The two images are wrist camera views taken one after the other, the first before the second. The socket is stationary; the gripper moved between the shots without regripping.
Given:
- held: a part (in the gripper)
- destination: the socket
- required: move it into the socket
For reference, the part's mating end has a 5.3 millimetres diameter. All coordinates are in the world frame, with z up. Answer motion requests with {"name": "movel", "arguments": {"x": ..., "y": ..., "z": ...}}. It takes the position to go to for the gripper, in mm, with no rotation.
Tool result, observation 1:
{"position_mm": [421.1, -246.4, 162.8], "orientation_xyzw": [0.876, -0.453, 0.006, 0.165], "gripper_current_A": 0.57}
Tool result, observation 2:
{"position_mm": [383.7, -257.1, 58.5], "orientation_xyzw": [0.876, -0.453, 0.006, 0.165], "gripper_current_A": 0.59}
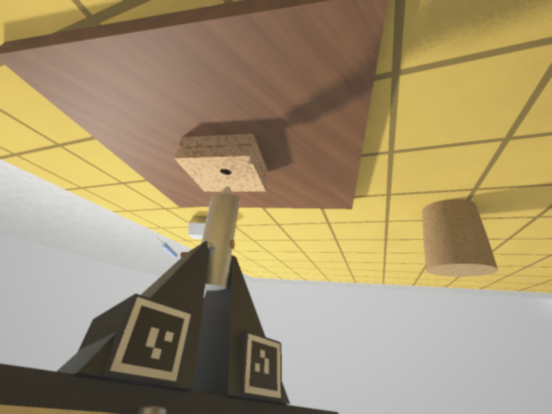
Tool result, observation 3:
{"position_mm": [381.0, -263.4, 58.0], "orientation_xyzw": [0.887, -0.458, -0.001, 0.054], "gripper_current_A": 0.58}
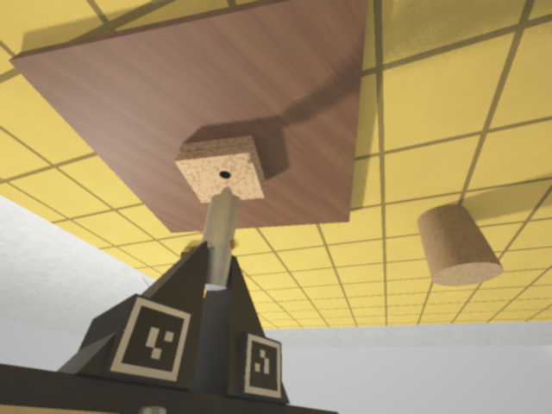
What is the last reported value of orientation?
[0.887, -0.458, -0.001, 0.054]

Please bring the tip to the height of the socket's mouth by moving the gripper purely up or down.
{"name": "movel", "arguments": {"x": 381.0, "y": -263.4, "z": 49.3}}
